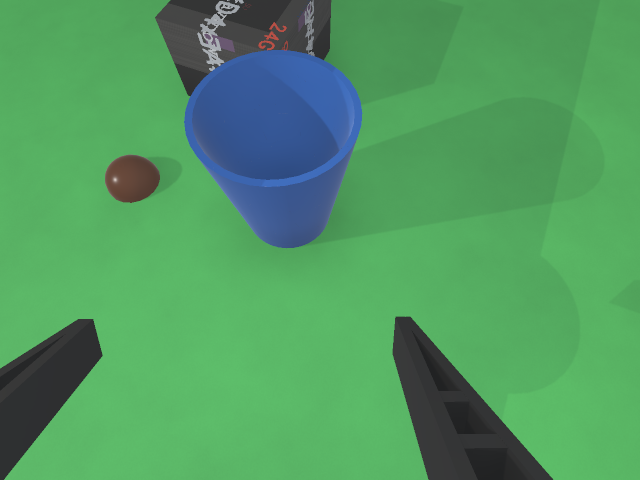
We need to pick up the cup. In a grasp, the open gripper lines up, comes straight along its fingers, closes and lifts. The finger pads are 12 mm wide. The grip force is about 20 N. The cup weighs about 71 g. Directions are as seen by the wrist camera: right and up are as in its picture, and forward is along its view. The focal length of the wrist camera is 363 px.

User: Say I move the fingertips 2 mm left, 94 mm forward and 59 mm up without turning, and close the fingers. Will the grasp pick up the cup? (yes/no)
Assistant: yes

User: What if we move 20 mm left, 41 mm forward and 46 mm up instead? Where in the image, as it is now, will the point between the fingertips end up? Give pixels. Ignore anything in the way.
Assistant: (215, 186)

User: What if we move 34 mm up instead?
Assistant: (246, 208)

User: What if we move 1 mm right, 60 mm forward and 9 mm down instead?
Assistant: (276, 321)

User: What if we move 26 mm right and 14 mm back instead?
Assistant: (348, 351)

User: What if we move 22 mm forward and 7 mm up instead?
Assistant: (260, 296)

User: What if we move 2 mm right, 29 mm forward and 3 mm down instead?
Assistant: (269, 322)

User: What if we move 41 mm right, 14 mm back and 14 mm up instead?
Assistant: (413, 289)
